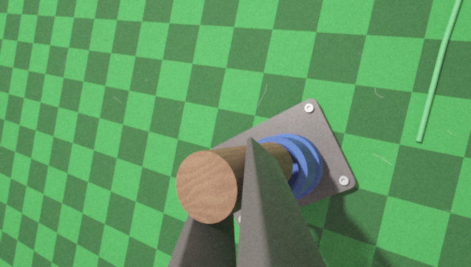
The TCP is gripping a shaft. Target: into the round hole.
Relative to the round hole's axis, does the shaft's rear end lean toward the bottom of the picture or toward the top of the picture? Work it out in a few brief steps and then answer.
Tip at x=270, y=165
50 mm back along its center line: x=217, y=182
If it were straight, that would be at x=221, y=174
The difference has a component of 7.1 px toward the bottom of the picture
At about 3.05 px/mm, that's 7.1 / 3.05 = 2.3 mm
Its rear end leans asin(2.3 / 50) = 3° that way, so its tip points toward the top of the picture
Final answer: down
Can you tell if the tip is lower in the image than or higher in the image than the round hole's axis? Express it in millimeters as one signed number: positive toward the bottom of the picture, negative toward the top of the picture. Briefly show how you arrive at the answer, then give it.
Tip at x=270, y=165, round hole at x=273, y=169
Gap along the axis ≈ 7.2 mm
Pushed straight in, it lands at x=274, y=164
Its miss has a component of 5.3 px toward the top of the picture
Scale that way ≈ 2.01 px/mm
Offset = 5.3 / 2.01 = 2.6 mm
Final answer: -2.6
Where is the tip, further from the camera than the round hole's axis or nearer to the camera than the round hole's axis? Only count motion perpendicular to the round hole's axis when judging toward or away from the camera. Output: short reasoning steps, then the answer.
Tip at x=270, y=165, round hole at x=273, y=169
Gap along the axis ≈ 7.2 mm
Pushed straight in, it lands at x=274, y=164
Its miss has a component of 2.6 px nearer to the camera
Scale that way ≈ 1.89 px/mm
Offset = 2.6 / 1.89 = 1.4 mm
Final answer: nearer
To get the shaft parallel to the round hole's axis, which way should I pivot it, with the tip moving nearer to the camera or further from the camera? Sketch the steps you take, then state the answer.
If it were straight, the shaft would be seen about 19° from end-on
It's seen about 22° from end-on
Its rear end leans 22 - 19 = 3° further from the camera, so its tip points nearer to the camera
Final answer: further
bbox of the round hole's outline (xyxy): [251, 145, 297, 194]
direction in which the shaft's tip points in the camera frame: [0.45, -0.01, 0.89]
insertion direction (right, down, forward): [0.43, 0.04, 0.90]
